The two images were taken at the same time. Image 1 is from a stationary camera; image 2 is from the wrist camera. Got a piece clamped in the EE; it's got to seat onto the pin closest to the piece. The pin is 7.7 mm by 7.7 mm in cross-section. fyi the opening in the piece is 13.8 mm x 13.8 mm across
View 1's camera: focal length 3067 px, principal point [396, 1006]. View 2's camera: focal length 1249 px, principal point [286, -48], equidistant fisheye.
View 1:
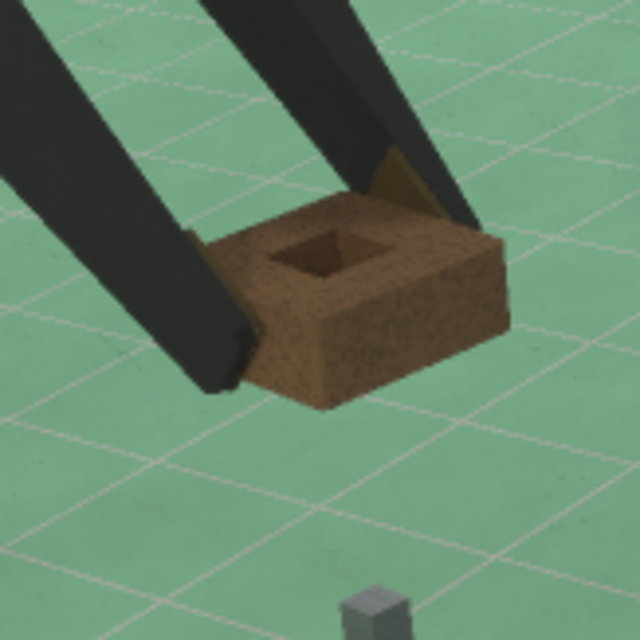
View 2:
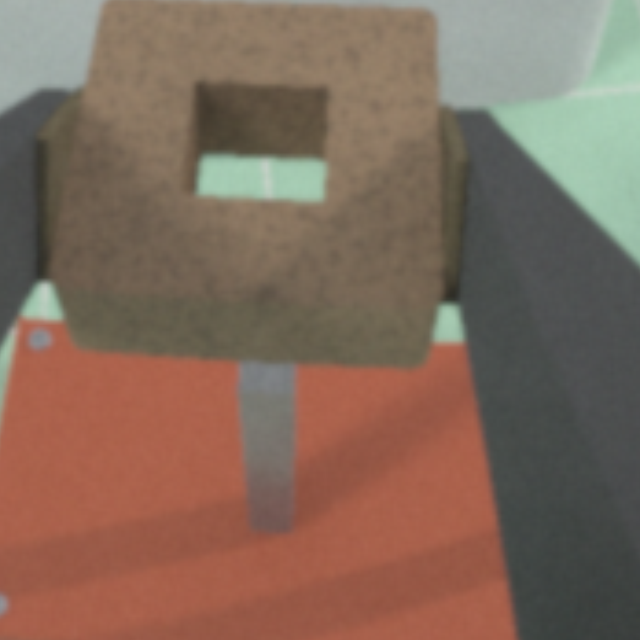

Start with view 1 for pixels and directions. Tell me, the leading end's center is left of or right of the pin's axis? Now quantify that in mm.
Left, 0.3 mm
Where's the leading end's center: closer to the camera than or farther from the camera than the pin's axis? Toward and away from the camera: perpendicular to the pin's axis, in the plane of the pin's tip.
Farther
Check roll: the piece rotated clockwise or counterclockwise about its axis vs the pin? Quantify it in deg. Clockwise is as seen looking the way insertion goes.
0.0°
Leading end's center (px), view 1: [340, 340]
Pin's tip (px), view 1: [374, 599]
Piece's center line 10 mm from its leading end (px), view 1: [332, 275]
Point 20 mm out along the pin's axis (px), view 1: [359, 481]
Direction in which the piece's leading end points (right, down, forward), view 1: [0.10, 0.82, 0.57]
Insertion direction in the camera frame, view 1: [0.10, 0.81, 0.57]
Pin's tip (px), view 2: [267, 367]
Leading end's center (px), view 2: [259, 211]
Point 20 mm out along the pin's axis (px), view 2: [265, 299]
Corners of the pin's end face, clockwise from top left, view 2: [241, 340], [297, 343], [294, 393], [237, 390]
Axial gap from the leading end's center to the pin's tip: 42.3 mm
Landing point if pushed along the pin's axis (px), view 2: [265, 372]
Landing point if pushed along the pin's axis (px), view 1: [371, 597]
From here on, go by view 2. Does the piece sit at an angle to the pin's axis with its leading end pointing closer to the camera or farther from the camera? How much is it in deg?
Closer, 0.2°
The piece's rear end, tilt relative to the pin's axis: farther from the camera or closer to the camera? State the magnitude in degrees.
Farther, 0.2°
